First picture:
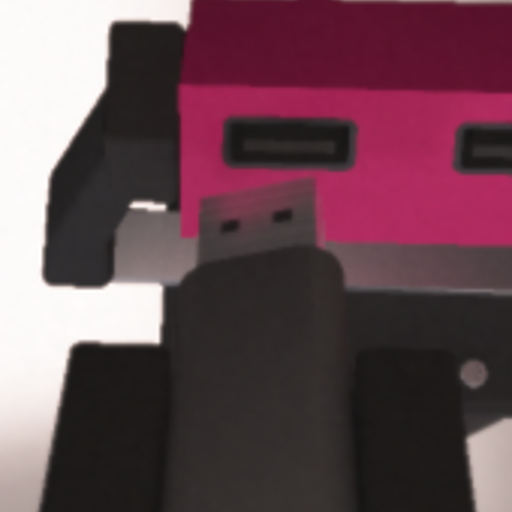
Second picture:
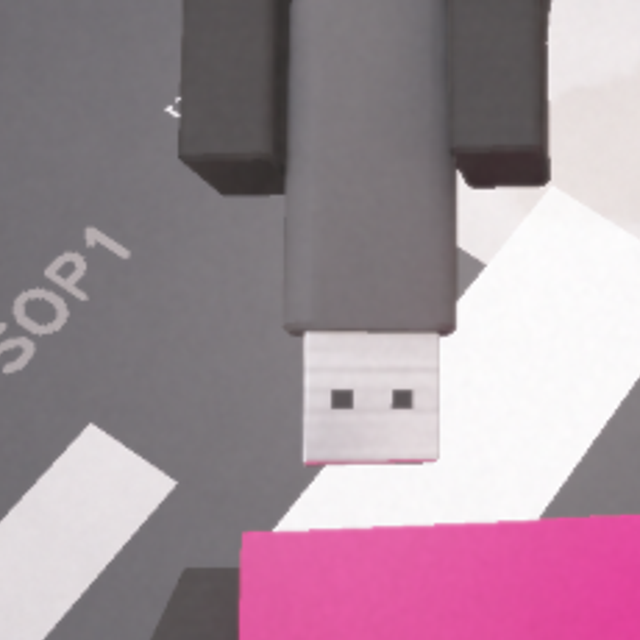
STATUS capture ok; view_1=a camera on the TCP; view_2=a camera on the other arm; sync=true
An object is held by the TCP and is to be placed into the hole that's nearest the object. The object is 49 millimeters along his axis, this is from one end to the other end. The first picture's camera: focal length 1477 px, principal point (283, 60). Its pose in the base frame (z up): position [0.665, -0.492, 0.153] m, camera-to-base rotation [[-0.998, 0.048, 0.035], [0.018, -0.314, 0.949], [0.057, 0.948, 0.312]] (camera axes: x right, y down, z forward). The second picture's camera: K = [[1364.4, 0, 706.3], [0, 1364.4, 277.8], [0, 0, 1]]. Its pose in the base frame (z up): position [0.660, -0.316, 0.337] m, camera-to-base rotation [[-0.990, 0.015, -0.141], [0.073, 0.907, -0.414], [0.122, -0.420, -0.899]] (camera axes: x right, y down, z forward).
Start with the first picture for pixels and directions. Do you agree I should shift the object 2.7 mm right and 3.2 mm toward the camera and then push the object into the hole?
No. Swing the object's tail end 3 degrees toward the camera, pivoting on its tip. Twist it 15 degrees clockwise, as seen from its tail end. Then make that move, and guide it straight in.
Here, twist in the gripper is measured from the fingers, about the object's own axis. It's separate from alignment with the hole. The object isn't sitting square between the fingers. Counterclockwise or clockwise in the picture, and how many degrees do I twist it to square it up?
Clockwise, 15°
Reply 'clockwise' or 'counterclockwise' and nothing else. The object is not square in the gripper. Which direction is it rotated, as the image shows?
counterclockwise
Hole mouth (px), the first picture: (289, 143)
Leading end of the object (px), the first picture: (262, 202)
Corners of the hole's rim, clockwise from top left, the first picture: (230, 122), (350, 125), (348, 164), (229, 161)
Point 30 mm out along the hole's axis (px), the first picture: (288, 334)
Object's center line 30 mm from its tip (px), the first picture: (260, 423)
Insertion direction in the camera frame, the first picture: [0.01, -0.50, 0.86]
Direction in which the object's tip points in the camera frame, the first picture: [-0.01, -0.55, 0.84]
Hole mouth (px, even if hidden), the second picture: (405, 532)
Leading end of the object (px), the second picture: (370, 464)
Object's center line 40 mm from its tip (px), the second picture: (374, 46)
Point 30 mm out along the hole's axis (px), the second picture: (405, 220)
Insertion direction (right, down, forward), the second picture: [0.05, 0.97, -0.22]
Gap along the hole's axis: 6.1 mm
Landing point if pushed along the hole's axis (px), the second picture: (369, 532)
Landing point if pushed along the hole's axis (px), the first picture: (263, 168)
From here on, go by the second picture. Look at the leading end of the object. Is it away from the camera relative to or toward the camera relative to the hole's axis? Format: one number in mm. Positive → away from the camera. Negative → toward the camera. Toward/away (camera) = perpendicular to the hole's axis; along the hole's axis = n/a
-2.7
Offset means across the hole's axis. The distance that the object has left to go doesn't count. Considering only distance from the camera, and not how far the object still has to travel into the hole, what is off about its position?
It is too close to the camera
